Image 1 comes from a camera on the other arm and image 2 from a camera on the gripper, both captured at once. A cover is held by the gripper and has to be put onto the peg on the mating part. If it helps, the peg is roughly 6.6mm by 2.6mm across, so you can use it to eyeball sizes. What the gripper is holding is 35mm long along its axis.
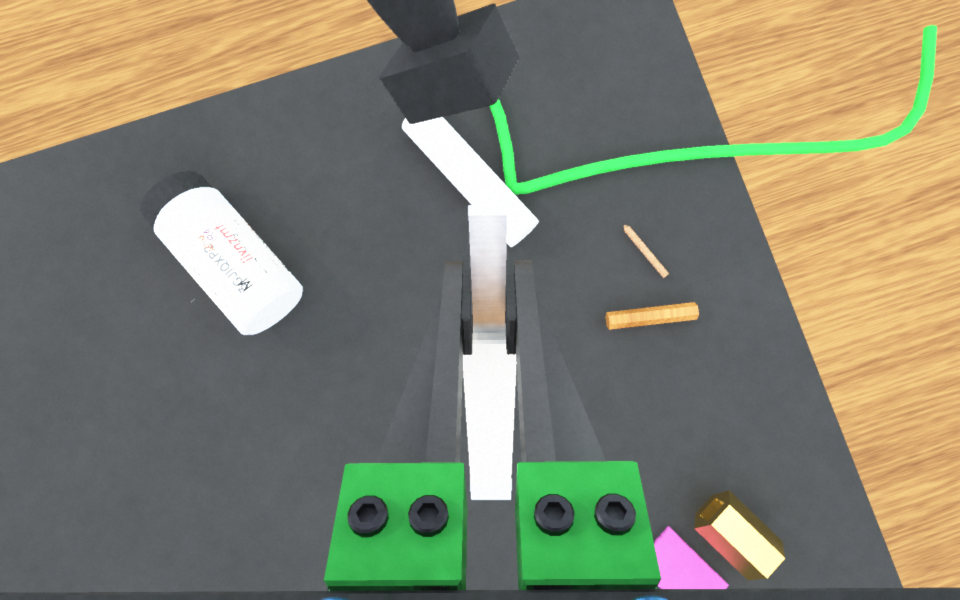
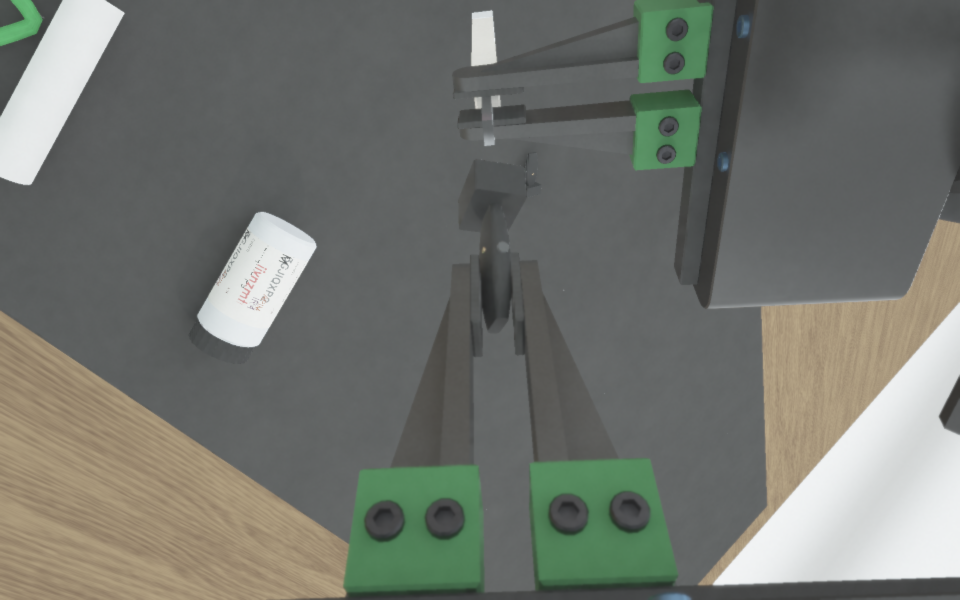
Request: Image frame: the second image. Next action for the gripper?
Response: Tilt the cover's rear end 26° toward the camera, pivoting on its leading end. Twist it 21° counterclockwise, as seen from its rear end. Shift the cover 3 mm toward the camera. Then push it straight on.
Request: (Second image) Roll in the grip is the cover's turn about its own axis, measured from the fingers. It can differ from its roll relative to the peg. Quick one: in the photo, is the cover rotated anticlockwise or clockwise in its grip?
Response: It's rotated clockwise in its grip.
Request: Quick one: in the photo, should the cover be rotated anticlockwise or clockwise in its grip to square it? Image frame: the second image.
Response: It should be rotated anticlockwise in its grip.
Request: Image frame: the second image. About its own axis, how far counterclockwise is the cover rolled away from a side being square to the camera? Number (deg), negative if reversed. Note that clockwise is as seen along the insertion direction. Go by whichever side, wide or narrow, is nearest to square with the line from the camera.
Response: -18
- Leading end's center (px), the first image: [464, 91]
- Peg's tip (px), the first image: [487, 210]
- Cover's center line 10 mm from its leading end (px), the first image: [429, 28]
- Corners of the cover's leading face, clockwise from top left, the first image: [436, 79], [521, 55], [496, 105], [408, 126]
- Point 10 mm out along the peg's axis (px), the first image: [487, 160]
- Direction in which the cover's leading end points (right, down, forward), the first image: [0.45, 0.61, 0.65]
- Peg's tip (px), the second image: [488, 132]
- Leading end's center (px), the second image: [490, 183]
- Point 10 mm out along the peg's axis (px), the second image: [489, 149]
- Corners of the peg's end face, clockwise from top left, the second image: [481, 120], [492, 119], [494, 144], [484, 145]
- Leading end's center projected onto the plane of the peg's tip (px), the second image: [488, 145]
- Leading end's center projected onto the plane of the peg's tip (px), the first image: [468, 209]
